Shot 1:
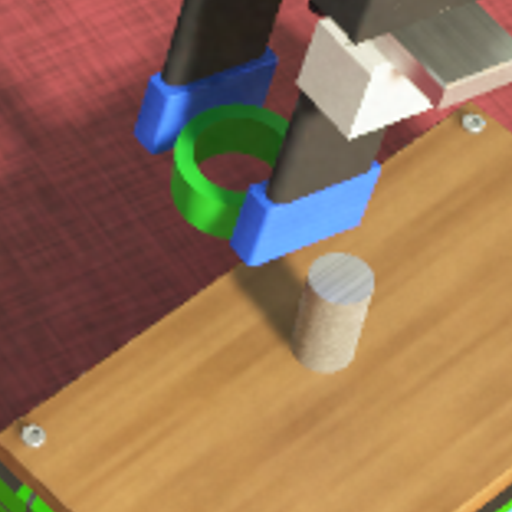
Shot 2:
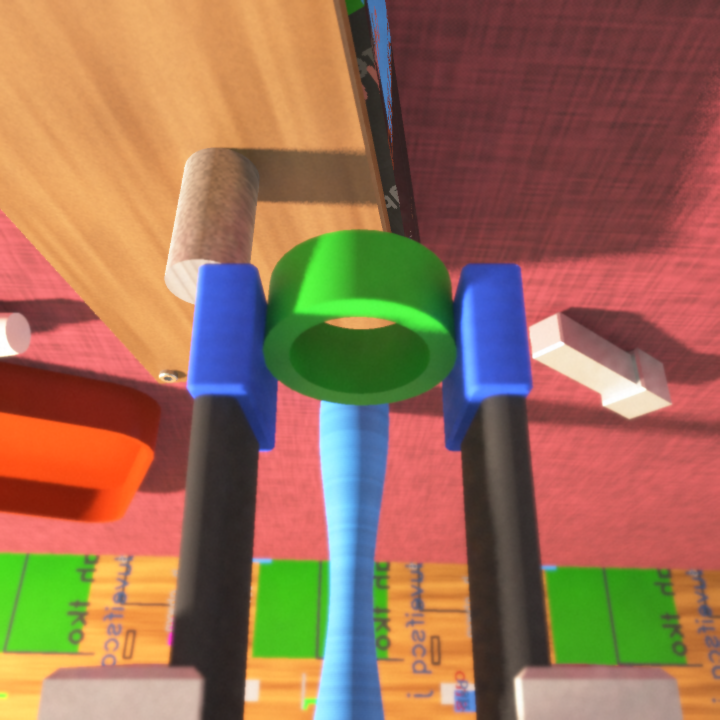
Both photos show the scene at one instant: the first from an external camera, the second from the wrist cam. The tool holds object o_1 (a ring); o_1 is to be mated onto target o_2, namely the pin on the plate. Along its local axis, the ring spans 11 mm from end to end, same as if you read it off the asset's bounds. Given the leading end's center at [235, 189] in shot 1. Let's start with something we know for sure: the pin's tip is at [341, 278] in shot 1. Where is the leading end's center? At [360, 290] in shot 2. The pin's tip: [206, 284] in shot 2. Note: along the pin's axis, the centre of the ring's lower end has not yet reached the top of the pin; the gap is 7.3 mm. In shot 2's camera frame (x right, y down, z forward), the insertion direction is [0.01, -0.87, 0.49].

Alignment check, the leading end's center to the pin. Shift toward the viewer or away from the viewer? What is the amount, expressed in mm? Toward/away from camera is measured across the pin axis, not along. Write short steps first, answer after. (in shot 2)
Shot 2: leading end at [360, 290], pin at [206, 284]
Shot 1: leading end at [235, 189], pin at [341, 278]
Let g be the gap along the axis, d the offset away from shot 2's camera, and s the offset to the right in shot 2
s ≈ 22.4 mm
In shot 2 it looks -2.6 mm out along the axis: 0.82 g + 0.56 d - 0.07 s = -2.6
In shot 1 it looks -24.0 mm across the axis (right is positive): 0.76 d - 0.65 s = -24.0
Solving: g = 7.2 mm, d = -12.4 mm
So: away, 12.4 mm
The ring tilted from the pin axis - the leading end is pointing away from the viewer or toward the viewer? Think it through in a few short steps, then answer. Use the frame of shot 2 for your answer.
If it were straight, the ring would be seen about 55° from end-on
It's seen about 52° from end-on
Its rear end leans 55 - 52 = 3° toward the viewer, so its leading end points away from the viewer
So: away
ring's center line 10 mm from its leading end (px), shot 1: [240, 158]
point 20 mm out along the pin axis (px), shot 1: [359, 214]
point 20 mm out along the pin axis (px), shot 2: [189, 400]
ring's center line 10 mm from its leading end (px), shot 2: [359, 351]
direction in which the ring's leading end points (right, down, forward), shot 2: [0.01, -0.84, 0.54]
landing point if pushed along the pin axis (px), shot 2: [361, 249]
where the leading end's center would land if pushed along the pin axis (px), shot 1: [230, 212]
